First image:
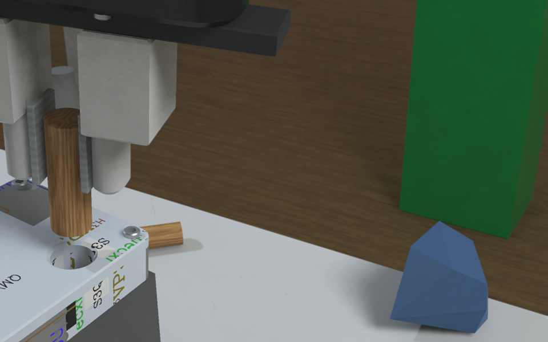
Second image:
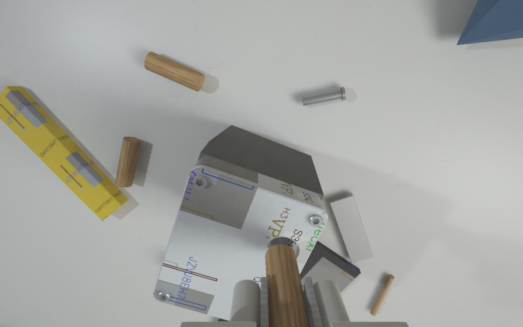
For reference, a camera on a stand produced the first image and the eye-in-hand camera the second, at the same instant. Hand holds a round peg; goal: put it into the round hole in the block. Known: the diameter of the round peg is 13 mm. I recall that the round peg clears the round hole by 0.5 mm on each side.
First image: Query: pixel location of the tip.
(71, 224)
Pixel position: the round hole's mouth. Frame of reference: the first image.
(72, 254)
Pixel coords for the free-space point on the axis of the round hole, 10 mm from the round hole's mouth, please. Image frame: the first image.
(70, 228)
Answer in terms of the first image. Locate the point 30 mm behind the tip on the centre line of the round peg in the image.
(67, 144)
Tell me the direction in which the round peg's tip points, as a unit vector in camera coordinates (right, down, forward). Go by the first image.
[-0.10, 0.84, 0.53]
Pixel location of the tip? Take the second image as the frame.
(280, 256)
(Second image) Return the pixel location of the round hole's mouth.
(282, 251)
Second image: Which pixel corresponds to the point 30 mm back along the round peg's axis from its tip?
(288, 321)
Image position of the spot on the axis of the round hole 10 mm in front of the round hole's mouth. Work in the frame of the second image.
(283, 266)
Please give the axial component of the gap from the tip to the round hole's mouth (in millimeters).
8.7 mm
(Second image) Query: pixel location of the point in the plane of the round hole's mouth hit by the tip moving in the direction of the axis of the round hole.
(279, 244)
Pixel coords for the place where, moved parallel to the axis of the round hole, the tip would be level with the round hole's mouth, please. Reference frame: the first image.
(72, 247)
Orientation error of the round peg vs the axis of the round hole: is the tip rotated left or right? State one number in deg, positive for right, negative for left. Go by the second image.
-1
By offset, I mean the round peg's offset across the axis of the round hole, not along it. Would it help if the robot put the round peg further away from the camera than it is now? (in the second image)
Yes
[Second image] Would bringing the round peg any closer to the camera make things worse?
Yes
